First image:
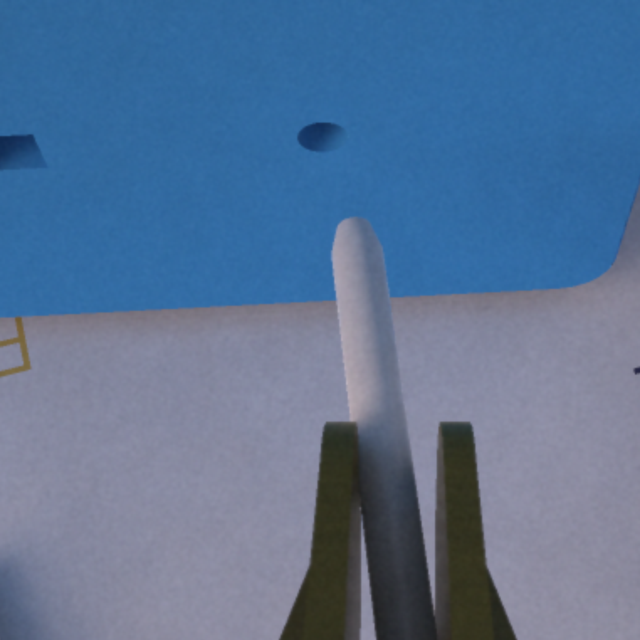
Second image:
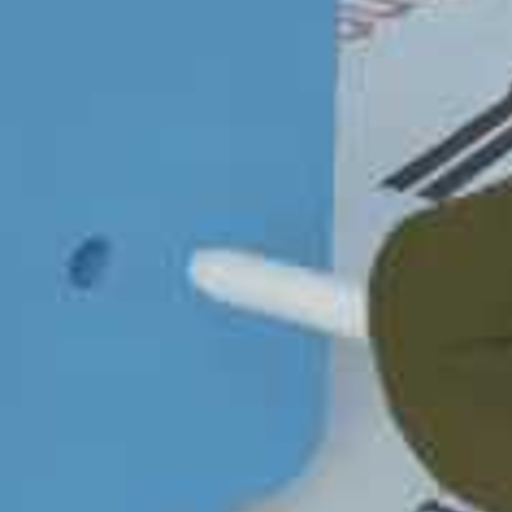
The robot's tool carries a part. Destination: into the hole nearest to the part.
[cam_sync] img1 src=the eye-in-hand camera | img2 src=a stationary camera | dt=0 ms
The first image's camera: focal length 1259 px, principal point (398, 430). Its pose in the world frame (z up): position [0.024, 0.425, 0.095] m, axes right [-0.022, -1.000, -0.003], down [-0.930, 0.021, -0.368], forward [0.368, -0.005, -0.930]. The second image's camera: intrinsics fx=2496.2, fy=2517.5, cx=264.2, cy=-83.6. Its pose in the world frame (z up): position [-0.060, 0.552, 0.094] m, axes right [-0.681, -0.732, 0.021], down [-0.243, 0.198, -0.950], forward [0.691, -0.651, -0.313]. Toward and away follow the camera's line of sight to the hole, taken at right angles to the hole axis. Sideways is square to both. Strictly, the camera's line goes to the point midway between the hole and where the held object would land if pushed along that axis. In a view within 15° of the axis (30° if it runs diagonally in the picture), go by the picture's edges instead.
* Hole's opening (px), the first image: (322, 137)
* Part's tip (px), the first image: (354, 228)
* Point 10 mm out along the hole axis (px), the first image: (326, 234)
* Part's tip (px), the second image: (201, 268)
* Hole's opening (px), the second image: (90, 263)
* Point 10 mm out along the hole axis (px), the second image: (170, 303)
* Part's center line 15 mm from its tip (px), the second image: (340, 305)
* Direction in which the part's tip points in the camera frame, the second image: [-0.75, -0.10, 0.66]
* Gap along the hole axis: 11.1 mm
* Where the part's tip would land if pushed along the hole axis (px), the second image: (111, 225)
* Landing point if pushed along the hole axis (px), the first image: (348, 118)

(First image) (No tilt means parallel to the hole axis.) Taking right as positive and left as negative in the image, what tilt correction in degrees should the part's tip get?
3°

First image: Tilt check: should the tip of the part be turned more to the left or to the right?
right

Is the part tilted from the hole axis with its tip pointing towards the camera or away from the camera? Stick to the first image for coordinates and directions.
Away

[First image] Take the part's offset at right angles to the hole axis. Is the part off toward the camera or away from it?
toward

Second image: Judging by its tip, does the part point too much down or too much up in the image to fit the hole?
down

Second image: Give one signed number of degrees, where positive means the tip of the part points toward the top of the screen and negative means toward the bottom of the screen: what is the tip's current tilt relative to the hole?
-8
